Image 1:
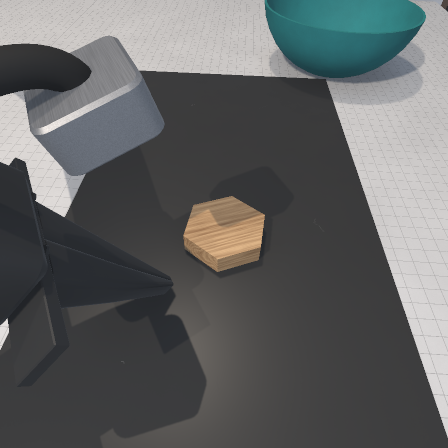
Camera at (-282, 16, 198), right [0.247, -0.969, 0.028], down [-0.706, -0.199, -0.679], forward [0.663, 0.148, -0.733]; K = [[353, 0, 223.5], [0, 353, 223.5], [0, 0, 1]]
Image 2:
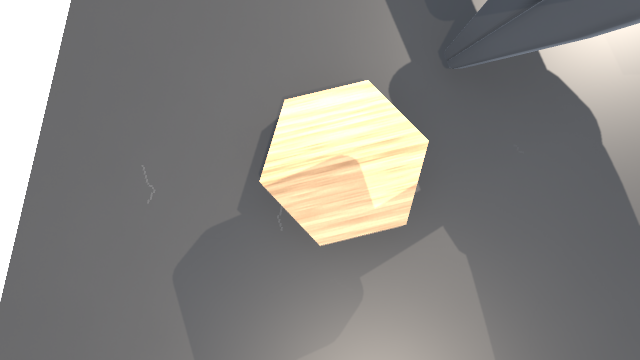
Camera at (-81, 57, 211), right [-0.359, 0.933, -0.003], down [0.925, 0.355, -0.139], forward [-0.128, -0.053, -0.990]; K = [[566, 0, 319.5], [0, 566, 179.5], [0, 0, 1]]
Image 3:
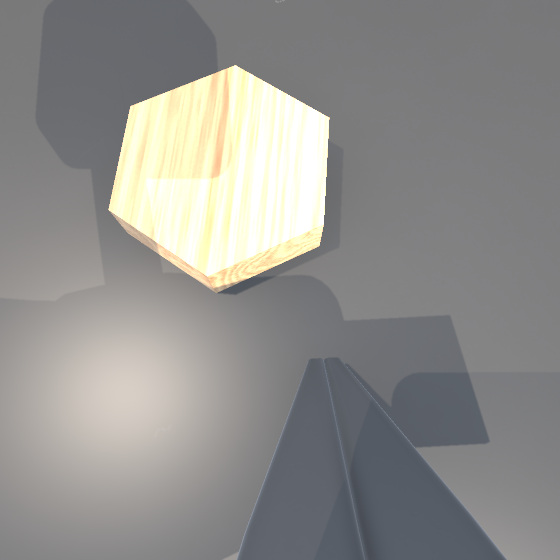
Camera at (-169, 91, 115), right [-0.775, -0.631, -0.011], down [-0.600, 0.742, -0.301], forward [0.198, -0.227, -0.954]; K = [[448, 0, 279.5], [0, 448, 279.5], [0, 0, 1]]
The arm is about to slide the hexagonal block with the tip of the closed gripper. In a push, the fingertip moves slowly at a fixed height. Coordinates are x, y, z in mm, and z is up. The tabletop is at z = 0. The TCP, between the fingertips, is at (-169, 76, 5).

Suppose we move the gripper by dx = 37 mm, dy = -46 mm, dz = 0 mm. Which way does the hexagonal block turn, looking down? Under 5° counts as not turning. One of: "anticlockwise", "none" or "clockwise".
anticlockwise

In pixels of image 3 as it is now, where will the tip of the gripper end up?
(317, 159)

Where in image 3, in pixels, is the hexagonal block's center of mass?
(225, 176)

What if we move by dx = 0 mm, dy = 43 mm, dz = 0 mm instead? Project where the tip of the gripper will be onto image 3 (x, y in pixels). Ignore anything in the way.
(204, 526)

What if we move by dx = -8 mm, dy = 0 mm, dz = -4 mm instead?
(347, 394)

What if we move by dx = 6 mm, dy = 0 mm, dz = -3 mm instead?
(304, 358)
